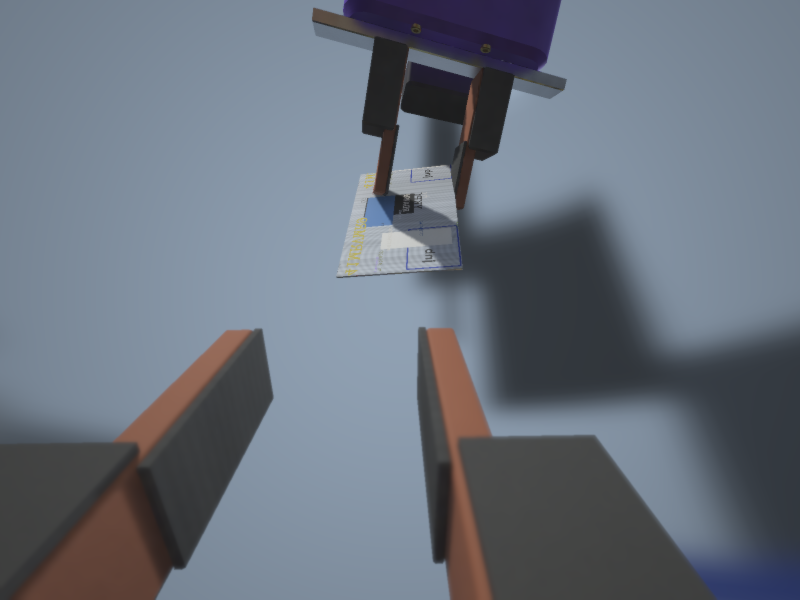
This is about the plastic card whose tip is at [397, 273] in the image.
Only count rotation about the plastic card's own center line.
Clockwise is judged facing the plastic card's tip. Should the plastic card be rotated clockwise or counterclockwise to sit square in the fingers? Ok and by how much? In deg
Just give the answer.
clockwise, 21°
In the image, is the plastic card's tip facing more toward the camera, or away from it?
toward
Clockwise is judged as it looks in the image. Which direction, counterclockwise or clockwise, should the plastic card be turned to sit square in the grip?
clockwise
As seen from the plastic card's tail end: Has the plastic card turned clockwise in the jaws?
yes
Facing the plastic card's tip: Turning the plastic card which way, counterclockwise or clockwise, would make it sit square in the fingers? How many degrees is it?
clockwise, 21°
